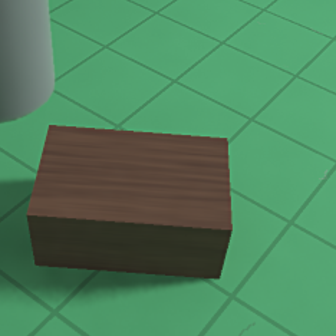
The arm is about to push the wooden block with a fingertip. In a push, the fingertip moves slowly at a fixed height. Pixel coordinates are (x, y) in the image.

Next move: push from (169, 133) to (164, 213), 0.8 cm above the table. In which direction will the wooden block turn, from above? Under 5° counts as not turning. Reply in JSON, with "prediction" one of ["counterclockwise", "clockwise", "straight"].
{"prediction": "clockwise"}
